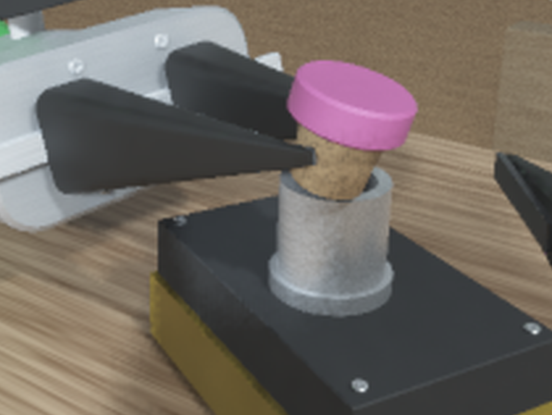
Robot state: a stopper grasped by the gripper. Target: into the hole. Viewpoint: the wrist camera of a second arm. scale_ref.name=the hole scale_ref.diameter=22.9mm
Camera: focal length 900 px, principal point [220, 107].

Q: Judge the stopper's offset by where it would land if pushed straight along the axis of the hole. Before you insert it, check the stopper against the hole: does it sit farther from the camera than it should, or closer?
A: Closer
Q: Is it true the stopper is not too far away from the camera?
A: Yes
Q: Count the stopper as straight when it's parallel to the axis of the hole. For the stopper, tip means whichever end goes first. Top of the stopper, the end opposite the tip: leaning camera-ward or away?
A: Camera-ward
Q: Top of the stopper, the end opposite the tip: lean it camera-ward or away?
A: Away
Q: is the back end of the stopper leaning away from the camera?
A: no
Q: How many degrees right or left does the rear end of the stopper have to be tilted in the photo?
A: 14° left.
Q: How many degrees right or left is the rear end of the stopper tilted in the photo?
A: 14° right.
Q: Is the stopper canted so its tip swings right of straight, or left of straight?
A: Left
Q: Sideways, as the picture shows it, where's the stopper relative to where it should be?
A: Too far left
